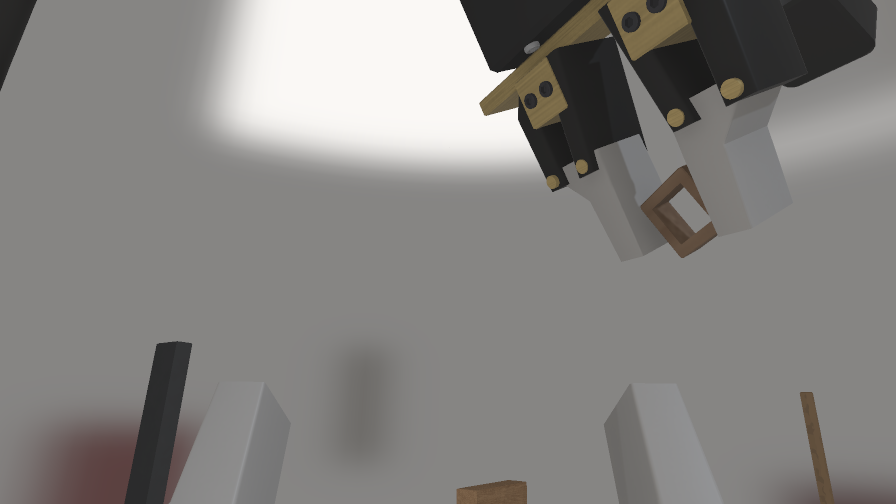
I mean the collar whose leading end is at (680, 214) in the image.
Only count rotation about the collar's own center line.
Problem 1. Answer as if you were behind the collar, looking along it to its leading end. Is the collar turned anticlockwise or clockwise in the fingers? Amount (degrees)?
20° clockwise
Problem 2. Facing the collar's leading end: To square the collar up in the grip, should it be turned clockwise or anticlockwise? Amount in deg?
20° clockwise
